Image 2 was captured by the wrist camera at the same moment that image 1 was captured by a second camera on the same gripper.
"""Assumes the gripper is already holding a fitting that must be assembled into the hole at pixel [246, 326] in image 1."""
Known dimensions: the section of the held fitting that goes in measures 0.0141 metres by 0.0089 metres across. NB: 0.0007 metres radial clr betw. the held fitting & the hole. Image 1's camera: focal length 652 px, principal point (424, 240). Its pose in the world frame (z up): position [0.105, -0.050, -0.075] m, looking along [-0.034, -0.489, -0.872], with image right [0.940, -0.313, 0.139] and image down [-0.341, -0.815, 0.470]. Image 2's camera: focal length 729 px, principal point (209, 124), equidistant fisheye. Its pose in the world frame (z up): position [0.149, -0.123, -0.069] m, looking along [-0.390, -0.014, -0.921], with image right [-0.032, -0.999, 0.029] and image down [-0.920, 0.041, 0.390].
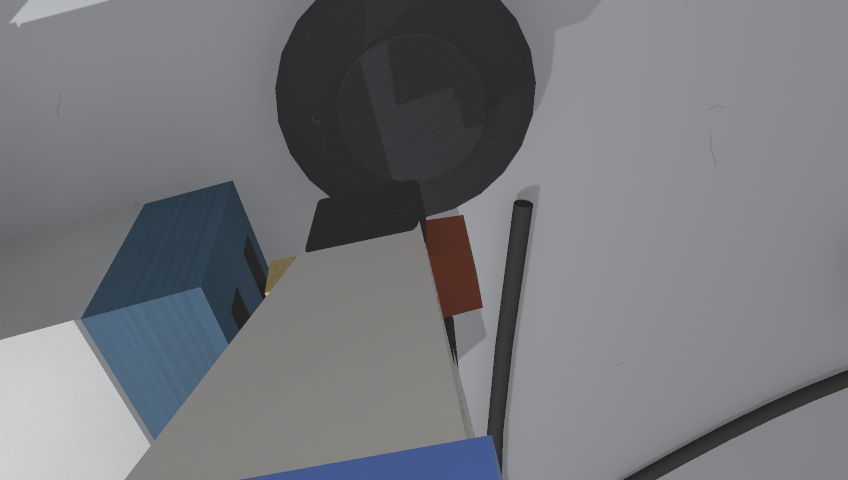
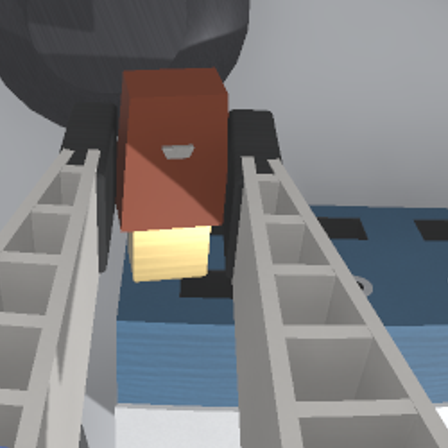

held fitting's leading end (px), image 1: (279, 301)
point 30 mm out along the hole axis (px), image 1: (375, 292)
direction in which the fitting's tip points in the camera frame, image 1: [-0.97, 0.20, 0.09]
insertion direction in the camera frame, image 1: [-0.97, 0.26, -0.01]
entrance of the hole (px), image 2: (216, 283)
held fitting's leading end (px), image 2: (166, 264)
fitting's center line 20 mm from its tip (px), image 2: (169, 180)
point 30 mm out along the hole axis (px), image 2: (226, 160)
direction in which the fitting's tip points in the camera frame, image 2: [-0.07, 0.87, 0.50]
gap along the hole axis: 12.0 mm
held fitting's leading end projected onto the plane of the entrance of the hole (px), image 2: (164, 313)
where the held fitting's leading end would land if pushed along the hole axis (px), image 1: (221, 316)

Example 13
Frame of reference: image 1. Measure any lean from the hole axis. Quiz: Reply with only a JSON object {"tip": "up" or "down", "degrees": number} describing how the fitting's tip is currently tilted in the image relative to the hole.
{"tip": "up", "degrees": 4}

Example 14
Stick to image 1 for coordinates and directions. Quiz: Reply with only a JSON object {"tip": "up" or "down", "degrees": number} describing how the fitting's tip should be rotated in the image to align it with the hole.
{"tip": "down", "degrees": 4}

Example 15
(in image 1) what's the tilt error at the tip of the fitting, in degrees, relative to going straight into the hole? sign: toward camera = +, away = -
-6°

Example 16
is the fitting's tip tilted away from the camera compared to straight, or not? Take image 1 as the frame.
yes

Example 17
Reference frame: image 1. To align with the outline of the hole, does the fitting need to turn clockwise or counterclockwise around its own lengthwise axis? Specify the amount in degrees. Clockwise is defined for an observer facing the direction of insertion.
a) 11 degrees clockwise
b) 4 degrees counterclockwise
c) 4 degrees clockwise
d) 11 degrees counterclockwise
a

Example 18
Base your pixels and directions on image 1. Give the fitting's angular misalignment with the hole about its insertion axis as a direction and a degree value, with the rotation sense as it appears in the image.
anticlockwise 11 deg

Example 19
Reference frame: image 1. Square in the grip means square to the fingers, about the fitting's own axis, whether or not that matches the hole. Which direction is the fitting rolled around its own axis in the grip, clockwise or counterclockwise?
counterclockwise

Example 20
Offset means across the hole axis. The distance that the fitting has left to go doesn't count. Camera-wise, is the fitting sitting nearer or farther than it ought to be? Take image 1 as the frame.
nearer

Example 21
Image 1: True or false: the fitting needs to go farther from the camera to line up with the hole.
True

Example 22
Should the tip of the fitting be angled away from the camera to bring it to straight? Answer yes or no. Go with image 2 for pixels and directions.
no

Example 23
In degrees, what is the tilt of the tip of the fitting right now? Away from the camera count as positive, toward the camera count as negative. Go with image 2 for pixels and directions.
+7°
